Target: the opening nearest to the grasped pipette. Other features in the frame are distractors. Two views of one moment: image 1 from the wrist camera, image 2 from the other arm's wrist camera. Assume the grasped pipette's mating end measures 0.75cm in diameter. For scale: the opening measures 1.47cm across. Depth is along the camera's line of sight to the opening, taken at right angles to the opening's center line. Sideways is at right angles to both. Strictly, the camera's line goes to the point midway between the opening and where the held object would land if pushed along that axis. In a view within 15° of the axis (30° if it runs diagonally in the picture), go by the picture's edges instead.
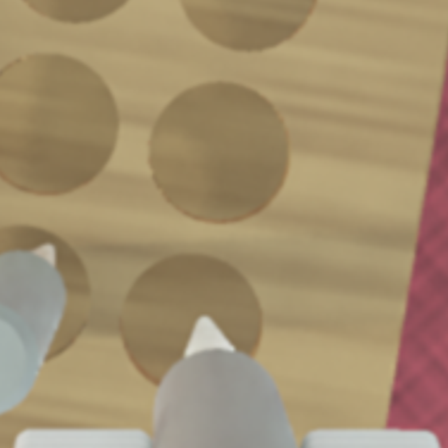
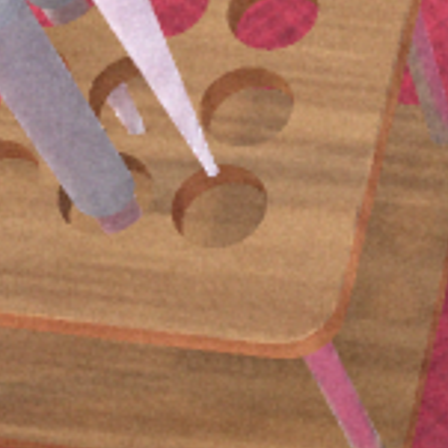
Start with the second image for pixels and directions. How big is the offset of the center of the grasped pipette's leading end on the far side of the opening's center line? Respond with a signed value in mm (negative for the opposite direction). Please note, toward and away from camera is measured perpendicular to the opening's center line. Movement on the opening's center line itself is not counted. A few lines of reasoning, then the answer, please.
Tip at [212, 172], opening at [219, 205]
Gap along the axis ≈ 8.0 mm
Pushed straight in, it lands at [227, 200]
Its miss has a component of 1.6 px further from the camera
Scale that way ≈ 5.6 px/mm
Offset = 1.6 / 5.6 = 0.3 mm
Answer: 0.3
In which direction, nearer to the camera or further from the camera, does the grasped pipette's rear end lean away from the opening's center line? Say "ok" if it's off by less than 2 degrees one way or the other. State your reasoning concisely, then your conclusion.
If it were straight, the grasped pipette would be seen about 36° from end-on
It's seen about 36° from end-on
Its rear end leans 36 - 36 = 0°
Answer: ok
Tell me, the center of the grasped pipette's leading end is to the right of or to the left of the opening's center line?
Right
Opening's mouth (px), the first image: [191, 324]
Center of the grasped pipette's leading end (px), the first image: [204, 324]
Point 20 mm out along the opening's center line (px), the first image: [193, 350]
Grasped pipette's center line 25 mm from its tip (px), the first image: [209, 358]
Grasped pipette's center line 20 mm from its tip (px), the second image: [172, 94]
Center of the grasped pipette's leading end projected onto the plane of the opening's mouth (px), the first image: [203, 314]
